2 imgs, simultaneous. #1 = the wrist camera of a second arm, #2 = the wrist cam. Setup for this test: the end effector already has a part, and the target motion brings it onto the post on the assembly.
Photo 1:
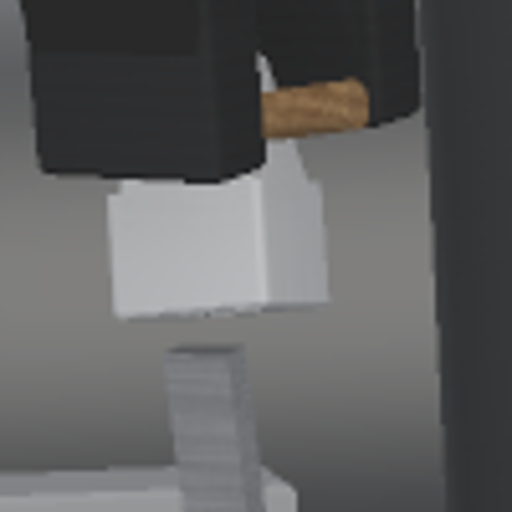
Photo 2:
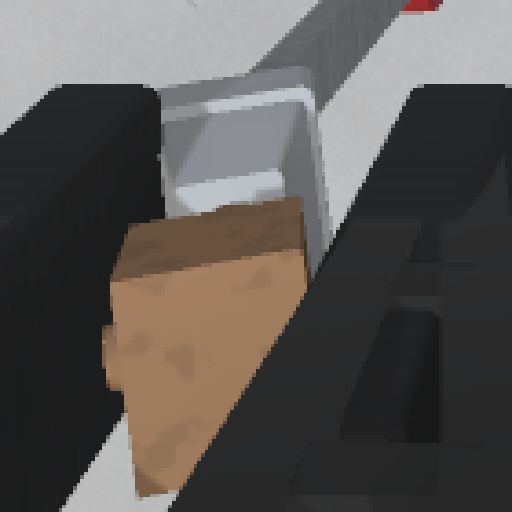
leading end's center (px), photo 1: (221, 313)
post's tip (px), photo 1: (203, 350)
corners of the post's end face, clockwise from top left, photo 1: (162, 353), (180, 345), (245, 346), (227, 355)
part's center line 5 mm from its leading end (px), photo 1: (216, 243)
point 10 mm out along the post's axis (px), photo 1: (186, 212)
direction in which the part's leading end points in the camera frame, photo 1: [0.06, 1.00, -0.08]
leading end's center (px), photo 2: (244, 174)
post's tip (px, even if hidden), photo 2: (246, 137)
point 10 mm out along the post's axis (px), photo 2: (201, 187)
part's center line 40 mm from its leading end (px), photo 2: (220, 371)
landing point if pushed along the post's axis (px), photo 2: (255, 161)
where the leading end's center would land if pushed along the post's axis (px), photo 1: (226, 349)

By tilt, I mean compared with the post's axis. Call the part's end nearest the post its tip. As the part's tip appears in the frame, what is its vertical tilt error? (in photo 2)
Tip tilted down

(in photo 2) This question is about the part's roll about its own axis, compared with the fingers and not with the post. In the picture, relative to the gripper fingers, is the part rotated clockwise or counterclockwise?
It's rotated counterclockwise.

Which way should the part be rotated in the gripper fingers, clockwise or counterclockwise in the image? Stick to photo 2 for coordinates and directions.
Clockwise

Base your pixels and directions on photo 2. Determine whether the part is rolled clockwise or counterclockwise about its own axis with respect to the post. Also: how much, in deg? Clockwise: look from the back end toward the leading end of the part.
counterclockwise, 3°

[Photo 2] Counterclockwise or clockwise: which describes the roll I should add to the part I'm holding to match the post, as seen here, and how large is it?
Clockwise, 3°.

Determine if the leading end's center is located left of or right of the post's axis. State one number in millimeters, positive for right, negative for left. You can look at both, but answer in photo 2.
0.5

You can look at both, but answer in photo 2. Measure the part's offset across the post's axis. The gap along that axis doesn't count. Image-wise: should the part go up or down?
Up

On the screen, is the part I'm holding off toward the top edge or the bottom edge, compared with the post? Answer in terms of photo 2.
bottom

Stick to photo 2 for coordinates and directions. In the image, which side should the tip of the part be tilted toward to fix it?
Right

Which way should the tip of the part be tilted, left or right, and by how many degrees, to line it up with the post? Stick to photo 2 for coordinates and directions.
Right, 14 degrees
